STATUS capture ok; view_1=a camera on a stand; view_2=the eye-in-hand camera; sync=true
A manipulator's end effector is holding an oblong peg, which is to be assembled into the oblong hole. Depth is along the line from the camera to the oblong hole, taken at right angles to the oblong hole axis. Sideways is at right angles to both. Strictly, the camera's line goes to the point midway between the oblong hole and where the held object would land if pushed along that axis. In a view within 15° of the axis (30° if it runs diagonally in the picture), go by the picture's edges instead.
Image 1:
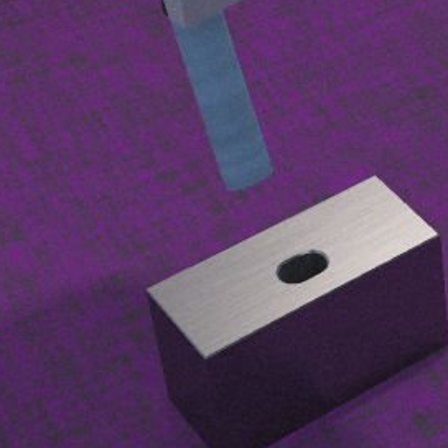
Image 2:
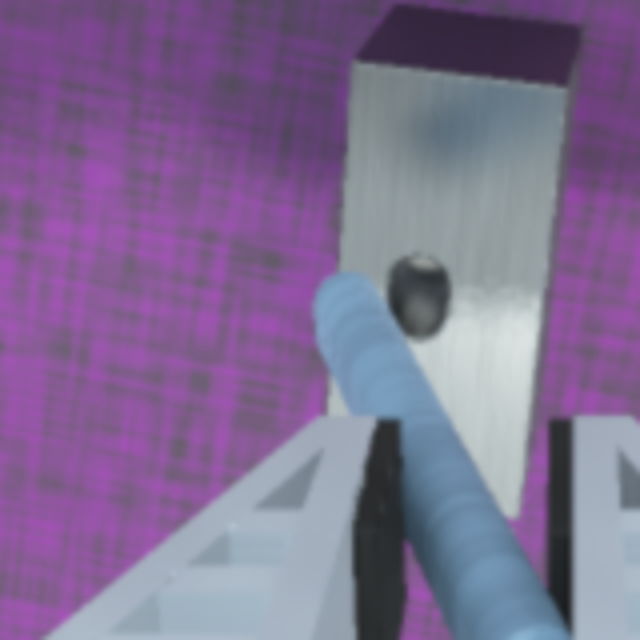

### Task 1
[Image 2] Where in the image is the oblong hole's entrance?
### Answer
[417, 299]

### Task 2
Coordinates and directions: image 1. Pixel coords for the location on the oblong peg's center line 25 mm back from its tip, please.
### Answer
[207, 48]

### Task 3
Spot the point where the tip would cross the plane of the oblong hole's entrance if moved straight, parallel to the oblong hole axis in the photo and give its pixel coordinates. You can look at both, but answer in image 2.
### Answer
[394, 216]

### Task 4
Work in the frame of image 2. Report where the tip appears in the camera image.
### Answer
[346, 314]

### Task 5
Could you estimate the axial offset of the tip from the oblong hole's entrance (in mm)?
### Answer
28.2 mm

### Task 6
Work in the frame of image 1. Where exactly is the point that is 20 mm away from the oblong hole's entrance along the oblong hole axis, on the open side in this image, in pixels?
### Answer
[291, 185]

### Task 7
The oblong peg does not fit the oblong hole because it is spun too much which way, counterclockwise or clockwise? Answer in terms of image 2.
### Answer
counterclockwise

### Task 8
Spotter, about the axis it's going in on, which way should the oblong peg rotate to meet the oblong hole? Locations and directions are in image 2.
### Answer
Clockwise

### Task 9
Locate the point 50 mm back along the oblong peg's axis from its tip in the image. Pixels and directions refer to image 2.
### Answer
[491, 601]

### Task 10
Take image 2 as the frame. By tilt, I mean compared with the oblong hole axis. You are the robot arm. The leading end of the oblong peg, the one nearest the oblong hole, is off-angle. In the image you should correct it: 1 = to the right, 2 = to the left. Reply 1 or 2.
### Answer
1

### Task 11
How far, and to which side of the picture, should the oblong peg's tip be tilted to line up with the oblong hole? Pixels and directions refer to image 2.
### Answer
21° to the right

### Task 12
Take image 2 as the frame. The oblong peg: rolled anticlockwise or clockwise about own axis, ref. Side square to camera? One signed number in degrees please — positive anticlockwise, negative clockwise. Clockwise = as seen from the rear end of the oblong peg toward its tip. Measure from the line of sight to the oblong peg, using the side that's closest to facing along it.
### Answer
-22

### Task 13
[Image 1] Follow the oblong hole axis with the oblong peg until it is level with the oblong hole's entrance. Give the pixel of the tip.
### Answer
[269, 298]

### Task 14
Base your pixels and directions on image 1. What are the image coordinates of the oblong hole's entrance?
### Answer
[302, 266]

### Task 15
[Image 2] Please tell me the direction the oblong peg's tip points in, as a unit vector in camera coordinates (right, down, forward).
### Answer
[-0.31, -0.34, 0.89]

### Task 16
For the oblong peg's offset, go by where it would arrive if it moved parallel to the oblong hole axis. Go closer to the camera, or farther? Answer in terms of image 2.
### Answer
Farther.

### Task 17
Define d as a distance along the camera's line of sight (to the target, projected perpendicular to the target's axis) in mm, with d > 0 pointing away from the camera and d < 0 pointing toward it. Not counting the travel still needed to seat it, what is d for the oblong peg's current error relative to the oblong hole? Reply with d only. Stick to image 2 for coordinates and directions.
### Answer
-7.6

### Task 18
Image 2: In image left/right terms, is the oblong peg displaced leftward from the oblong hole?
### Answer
Yes

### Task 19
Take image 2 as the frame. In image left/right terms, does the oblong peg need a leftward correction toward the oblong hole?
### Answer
No

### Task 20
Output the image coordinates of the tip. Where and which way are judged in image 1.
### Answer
[250, 180]

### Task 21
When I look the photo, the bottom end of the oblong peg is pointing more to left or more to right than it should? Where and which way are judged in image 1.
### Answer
right

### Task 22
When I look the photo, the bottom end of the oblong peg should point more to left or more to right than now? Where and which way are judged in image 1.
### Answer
left
